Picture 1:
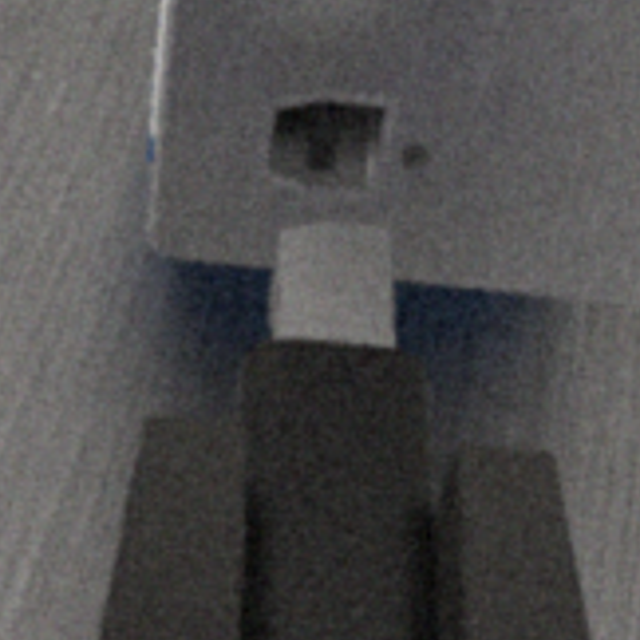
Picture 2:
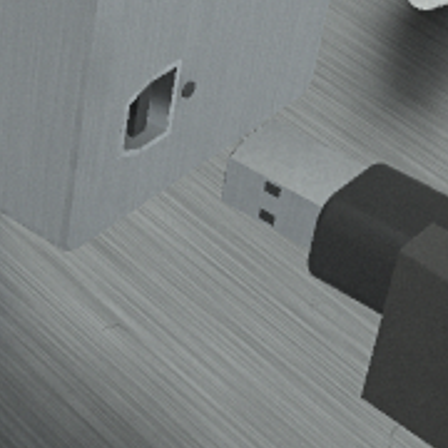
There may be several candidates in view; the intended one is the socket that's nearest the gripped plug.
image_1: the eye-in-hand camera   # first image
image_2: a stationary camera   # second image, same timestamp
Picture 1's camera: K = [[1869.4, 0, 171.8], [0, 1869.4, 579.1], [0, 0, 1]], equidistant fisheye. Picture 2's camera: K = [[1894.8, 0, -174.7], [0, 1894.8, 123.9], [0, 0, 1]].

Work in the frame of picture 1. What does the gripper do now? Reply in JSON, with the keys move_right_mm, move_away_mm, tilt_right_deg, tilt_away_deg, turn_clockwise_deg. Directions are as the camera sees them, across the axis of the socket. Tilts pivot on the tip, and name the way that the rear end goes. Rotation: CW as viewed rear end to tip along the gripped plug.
{"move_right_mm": -0.3, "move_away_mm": -0.1, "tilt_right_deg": 0, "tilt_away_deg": 0, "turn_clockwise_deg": 0}
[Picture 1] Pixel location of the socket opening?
(324, 145)
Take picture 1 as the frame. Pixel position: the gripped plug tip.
(328, 261)
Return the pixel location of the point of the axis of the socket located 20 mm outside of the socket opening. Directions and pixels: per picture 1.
(325, 342)
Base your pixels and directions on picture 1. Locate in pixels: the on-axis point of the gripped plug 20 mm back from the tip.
(329, 486)
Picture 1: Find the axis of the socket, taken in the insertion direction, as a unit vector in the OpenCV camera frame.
[0.05, -0.81, 0.58]
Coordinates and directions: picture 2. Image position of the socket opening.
(148, 113)
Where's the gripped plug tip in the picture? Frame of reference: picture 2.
(244, 163)
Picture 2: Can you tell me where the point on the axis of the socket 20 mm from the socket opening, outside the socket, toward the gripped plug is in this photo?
(306, 198)
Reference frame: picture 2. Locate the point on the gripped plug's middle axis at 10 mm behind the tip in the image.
(326, 207)
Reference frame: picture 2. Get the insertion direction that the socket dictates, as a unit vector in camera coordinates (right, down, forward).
[-0.70, -0.43, 0.57]
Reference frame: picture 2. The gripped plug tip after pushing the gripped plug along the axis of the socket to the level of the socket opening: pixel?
(150, 112)
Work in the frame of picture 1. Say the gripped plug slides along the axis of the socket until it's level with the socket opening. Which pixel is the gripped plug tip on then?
(327, 145)
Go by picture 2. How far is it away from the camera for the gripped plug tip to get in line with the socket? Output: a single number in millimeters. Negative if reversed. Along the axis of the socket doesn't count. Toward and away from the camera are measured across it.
-0.2
